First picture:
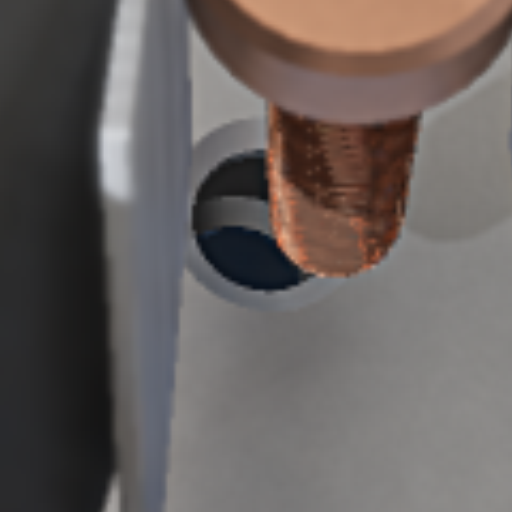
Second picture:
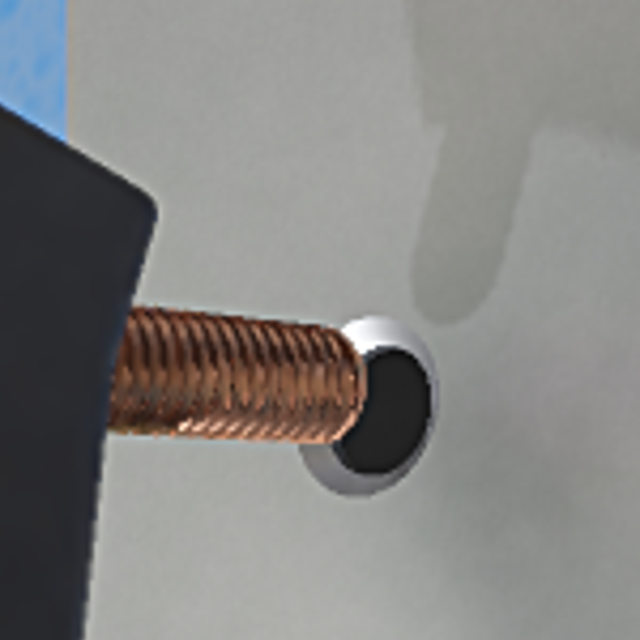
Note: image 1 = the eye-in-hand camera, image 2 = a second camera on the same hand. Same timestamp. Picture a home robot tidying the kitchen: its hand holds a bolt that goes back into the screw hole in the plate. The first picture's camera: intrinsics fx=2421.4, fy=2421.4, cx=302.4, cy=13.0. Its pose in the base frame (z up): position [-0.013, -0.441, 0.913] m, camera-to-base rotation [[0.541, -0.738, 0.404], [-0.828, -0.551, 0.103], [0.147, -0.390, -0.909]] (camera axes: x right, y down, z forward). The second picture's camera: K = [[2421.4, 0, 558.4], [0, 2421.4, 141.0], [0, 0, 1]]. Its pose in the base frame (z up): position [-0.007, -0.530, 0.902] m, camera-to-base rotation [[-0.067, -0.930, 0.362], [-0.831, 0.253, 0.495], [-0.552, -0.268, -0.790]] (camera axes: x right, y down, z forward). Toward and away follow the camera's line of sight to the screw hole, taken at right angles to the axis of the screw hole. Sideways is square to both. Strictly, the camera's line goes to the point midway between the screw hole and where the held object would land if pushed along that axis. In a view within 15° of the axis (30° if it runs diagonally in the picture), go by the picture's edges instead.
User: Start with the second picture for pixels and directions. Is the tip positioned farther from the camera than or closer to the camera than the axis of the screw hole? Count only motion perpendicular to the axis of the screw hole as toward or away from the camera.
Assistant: closer
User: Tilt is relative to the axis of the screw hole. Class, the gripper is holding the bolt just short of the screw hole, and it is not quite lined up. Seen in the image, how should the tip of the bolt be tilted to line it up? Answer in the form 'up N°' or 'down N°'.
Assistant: down 8°
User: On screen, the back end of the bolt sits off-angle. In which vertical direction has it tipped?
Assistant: Down
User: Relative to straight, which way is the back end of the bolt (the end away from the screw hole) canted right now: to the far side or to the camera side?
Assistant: Far side
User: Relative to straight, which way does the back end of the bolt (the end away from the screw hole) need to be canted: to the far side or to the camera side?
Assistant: Camera side
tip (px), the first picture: (336,214)
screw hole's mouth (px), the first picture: (268,212)
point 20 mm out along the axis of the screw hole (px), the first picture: (317,97)
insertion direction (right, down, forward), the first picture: [-0.15, 0.39, 0.91]
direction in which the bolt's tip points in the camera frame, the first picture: [-0.01, 0.35, 0.94]
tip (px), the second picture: (324,385)
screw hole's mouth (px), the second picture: (365,406)
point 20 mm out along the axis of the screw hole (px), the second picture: (171,349)
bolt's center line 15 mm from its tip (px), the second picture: (154,371)
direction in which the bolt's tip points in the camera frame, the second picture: [0.61, 0.14, 0.78]
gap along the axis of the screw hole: 9.6 mm
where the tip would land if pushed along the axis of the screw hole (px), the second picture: (412,411)
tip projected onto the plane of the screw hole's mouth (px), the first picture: (311,263)
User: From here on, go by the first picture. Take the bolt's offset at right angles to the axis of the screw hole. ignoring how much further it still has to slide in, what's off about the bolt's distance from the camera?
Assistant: it's too close
